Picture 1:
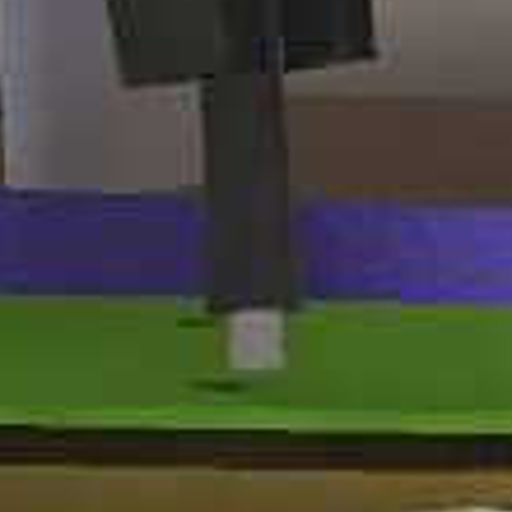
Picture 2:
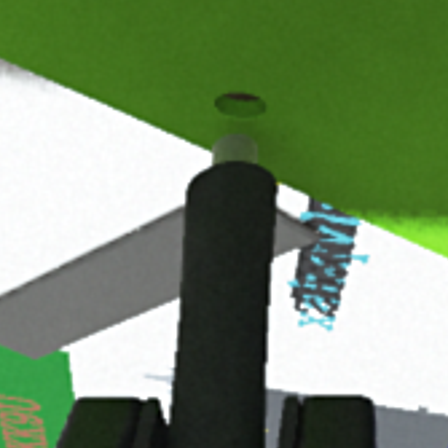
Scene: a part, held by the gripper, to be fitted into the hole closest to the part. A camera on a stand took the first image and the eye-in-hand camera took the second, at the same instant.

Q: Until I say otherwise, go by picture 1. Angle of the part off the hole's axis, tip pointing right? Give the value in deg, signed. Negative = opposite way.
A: 5

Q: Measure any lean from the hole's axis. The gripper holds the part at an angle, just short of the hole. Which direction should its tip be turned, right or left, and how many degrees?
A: Left, 5 degrees

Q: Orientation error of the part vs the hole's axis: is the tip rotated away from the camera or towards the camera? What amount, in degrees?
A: towards, 14°

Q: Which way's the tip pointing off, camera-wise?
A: Toward the camera.

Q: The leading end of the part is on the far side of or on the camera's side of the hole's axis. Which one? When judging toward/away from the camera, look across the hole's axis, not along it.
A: camera's side

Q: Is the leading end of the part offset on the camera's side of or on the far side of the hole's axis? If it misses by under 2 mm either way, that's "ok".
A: camera's side

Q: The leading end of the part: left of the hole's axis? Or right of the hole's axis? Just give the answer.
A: right
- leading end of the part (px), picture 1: [257, 370]
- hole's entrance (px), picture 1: [221, 385]
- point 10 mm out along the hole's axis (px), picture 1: [225, 281]
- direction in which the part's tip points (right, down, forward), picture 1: [0.07, 0.98, -0.17]
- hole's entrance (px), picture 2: [240, 106]
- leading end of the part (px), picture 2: [235, 148]
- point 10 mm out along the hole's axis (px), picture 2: [223, 203]
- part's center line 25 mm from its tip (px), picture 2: [218, 398]
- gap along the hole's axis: 2.2 mm
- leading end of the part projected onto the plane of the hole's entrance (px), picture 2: [238, 128]
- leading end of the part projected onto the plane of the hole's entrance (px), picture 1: [256, 393]

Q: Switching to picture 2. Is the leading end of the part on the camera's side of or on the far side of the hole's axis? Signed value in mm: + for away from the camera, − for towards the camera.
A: 4.9

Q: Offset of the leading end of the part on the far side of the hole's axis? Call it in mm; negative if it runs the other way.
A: 4.9

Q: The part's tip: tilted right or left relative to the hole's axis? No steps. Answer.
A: left

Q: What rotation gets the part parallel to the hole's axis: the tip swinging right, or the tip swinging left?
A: right
